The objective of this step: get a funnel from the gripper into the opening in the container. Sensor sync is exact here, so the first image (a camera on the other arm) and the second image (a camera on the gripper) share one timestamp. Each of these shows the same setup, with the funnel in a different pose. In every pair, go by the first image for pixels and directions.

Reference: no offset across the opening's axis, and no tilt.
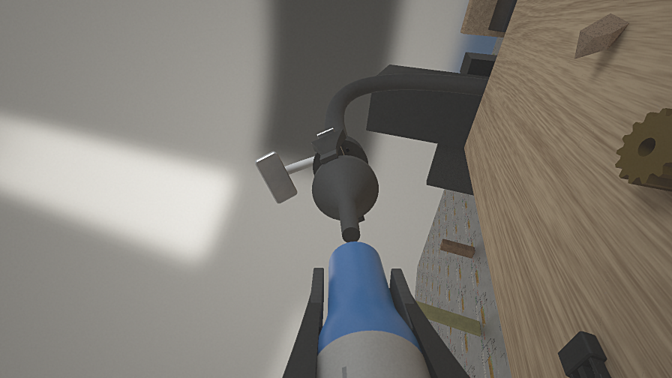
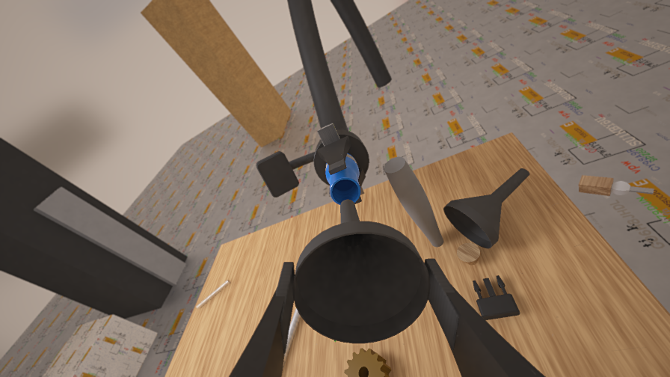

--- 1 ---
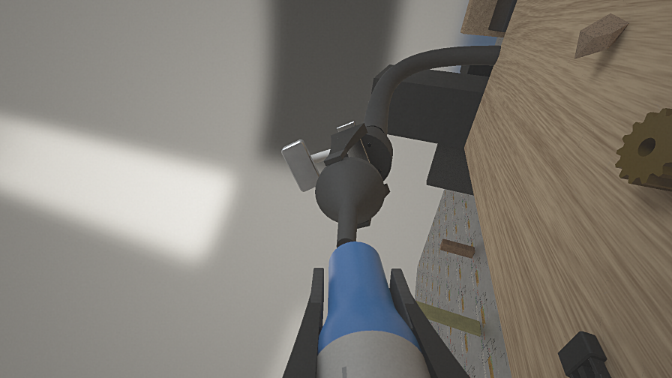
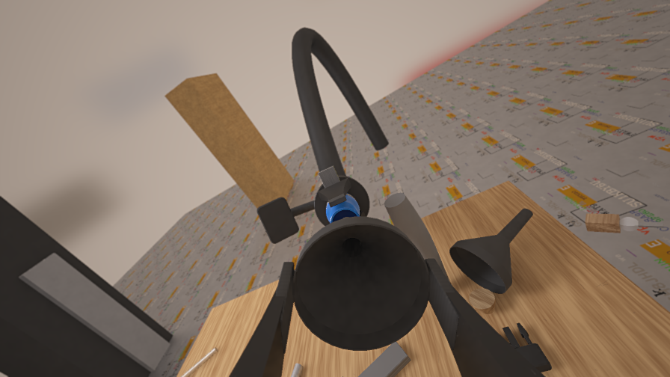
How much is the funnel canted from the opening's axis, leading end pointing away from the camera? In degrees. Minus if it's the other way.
1

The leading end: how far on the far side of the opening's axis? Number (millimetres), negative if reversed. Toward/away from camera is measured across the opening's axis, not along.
1.2

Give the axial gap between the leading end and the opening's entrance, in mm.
20.2
